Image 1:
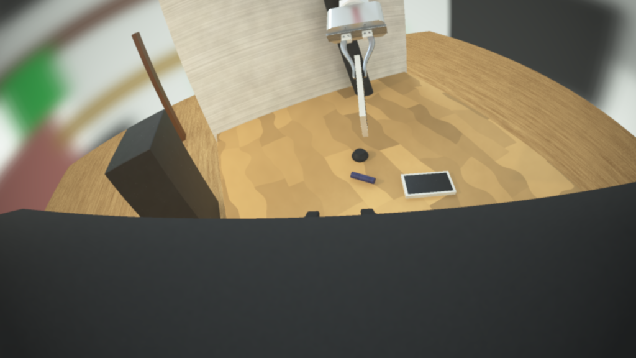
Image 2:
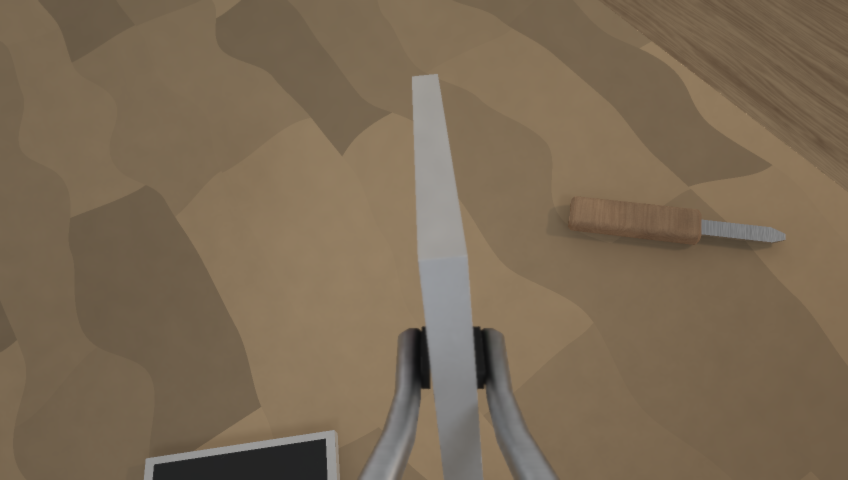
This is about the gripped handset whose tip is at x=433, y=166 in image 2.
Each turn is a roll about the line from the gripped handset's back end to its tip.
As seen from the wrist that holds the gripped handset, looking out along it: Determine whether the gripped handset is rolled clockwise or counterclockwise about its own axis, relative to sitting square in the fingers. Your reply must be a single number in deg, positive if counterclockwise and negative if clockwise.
5.3
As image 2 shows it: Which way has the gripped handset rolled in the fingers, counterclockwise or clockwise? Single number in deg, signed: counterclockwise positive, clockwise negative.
5.3
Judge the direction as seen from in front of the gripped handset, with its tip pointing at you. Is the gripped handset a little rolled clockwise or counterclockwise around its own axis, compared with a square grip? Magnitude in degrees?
5.3° clockwise
